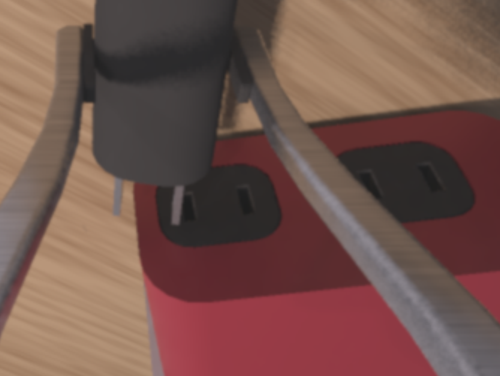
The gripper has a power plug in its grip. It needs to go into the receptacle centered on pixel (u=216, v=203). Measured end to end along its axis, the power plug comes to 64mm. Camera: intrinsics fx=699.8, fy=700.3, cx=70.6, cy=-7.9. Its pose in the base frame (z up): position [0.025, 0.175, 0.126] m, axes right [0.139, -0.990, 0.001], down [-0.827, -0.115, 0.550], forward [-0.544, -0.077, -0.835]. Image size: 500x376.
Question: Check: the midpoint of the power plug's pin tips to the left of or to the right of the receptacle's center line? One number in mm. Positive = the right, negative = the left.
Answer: -15.4
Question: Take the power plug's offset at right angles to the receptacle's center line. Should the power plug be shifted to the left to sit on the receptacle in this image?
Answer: No
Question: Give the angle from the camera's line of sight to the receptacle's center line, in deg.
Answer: 39 deg
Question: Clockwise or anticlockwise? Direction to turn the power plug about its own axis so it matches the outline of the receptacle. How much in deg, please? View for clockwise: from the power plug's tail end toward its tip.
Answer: Anticlockwise, 10 deg
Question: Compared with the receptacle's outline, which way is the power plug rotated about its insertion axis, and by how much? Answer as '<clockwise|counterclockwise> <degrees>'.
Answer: clockwise 10
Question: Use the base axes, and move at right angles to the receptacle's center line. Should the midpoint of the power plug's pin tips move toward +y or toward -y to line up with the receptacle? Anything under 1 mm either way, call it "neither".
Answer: -y
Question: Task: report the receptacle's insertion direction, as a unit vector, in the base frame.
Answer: [-0.95, -0.32, 0.00]
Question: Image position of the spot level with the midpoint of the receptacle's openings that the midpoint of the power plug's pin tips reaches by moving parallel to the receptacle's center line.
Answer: x=148, y=220
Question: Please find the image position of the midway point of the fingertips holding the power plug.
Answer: x=156, y=31
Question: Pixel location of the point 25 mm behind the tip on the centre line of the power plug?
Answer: x=154, y=125
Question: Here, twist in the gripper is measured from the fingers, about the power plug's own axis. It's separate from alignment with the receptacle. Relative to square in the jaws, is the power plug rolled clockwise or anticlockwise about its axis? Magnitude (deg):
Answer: Clockwise, 10 deg
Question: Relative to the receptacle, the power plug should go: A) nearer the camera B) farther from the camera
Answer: B
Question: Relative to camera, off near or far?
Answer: Near
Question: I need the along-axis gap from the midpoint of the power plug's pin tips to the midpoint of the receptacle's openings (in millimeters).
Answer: 3.6 mm
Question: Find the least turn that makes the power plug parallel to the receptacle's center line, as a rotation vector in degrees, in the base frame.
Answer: [0, -1, 10]
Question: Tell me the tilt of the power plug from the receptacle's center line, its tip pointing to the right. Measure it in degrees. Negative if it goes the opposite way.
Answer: -10
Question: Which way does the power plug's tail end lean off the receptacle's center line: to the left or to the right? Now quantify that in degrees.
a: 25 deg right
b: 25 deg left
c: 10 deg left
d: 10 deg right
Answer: d
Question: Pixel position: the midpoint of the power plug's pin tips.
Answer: x=146, y=209
